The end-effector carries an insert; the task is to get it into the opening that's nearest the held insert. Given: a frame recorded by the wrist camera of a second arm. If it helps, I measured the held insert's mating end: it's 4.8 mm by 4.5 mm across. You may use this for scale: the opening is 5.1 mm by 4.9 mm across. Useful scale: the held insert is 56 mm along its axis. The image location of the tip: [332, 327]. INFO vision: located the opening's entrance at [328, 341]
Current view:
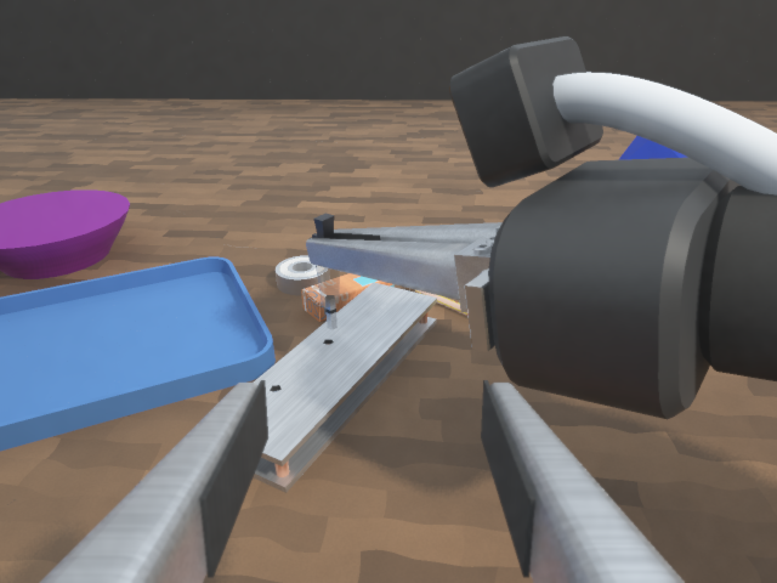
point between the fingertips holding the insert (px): [319, 246]
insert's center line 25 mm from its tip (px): [329, 280]
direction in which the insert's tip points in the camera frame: [0.02, 0.88, 0.48]
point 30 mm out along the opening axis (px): [323, 286]
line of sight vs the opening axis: 57°
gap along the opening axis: 5.4 mm
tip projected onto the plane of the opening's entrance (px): [333, 336]
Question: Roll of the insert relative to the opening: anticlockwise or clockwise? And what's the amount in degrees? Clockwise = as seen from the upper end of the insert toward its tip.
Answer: Unclear from this view: somewhere between 42° clockwise and 9° anticlockwise. I'd look again from closer, or from another side.
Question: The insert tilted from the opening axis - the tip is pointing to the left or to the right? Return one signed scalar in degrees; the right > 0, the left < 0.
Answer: 0
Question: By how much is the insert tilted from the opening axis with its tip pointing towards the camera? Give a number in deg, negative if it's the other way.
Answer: 0
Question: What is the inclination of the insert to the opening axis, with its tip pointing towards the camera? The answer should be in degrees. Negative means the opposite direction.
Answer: 0
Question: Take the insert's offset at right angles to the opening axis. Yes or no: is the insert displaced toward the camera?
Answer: No
